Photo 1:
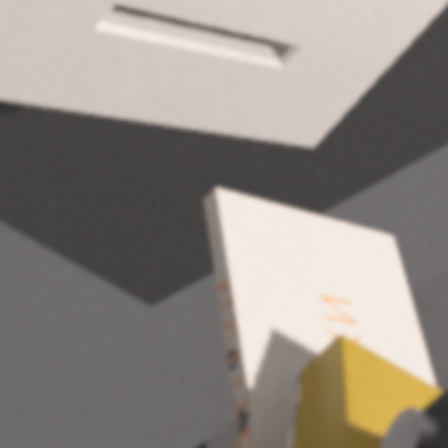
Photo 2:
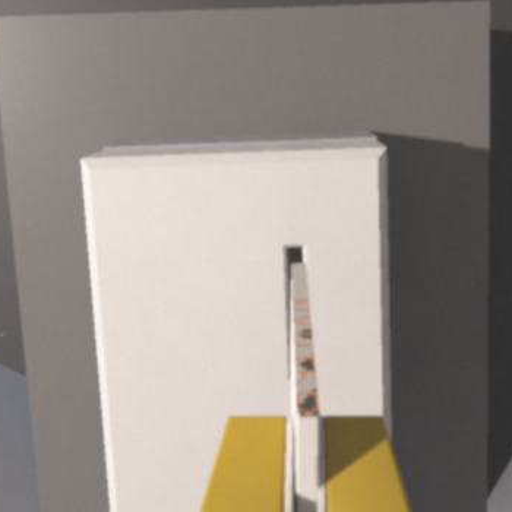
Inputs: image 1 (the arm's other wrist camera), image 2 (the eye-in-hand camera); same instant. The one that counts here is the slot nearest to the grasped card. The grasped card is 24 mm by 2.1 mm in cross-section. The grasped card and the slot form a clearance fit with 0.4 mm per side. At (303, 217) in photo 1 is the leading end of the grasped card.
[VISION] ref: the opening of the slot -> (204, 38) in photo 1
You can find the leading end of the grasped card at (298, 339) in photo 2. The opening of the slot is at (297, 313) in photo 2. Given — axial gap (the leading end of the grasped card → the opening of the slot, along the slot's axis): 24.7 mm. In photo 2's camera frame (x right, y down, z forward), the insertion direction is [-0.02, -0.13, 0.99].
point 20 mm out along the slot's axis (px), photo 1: (251, 176)
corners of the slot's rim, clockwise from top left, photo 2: (286, 247), (302, 247), (307, 376), (291, 377)
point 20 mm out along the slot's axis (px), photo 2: (298, 361)
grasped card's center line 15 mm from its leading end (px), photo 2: (301, 407)
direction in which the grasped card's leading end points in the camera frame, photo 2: [-0.04, -0.28, 0.96]
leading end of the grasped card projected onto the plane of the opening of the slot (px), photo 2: (297, 284)
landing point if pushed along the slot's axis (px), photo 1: (241, 47)

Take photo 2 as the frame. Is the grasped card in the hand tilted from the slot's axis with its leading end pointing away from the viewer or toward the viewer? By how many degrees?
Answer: 8.4° toward

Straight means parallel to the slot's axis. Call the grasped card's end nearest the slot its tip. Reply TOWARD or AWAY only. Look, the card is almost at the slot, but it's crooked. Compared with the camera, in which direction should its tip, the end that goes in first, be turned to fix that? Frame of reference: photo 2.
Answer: AWAY

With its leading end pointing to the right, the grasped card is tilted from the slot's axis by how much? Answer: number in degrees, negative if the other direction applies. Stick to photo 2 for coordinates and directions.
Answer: -0.8

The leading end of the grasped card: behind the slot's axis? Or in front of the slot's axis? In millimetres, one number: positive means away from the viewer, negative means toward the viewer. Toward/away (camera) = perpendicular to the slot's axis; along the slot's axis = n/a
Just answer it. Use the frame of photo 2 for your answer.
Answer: -5.5

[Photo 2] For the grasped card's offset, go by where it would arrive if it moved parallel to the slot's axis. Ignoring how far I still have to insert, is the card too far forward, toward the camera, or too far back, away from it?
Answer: It's too far forward.
